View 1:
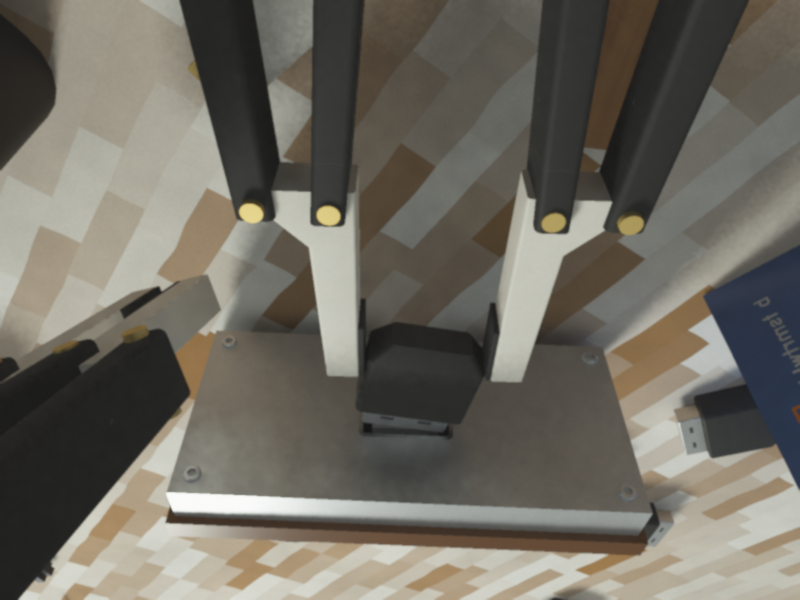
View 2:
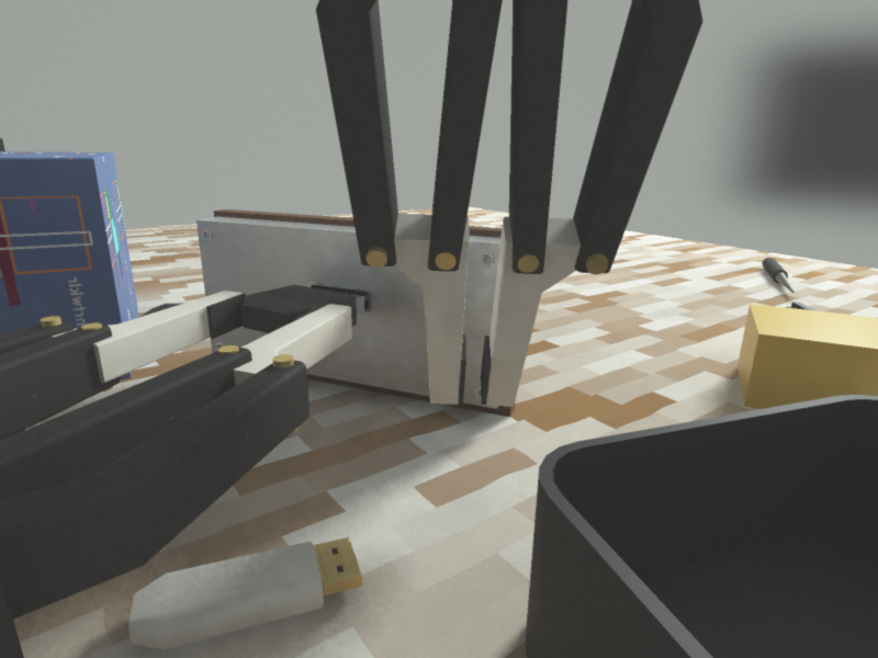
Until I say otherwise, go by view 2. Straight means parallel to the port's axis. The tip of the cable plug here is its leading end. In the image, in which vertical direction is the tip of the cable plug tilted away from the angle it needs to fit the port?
Down
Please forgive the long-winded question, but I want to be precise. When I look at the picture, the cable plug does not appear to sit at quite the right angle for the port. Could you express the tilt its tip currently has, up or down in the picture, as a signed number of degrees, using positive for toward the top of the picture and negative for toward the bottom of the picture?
-6°
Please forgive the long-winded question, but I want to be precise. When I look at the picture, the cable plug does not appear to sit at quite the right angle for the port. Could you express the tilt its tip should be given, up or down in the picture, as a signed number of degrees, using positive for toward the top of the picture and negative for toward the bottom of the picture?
+6°
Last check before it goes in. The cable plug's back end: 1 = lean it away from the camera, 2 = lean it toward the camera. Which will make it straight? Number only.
2
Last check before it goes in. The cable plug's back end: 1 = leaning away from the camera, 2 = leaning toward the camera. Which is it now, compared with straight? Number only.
1
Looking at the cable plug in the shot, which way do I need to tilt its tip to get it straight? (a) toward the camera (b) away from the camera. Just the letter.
b
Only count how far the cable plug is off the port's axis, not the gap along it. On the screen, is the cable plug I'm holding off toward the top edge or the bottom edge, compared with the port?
bottom
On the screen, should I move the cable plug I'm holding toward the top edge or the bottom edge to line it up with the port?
top
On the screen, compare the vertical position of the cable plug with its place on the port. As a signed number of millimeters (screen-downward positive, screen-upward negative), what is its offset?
+1.0 mm
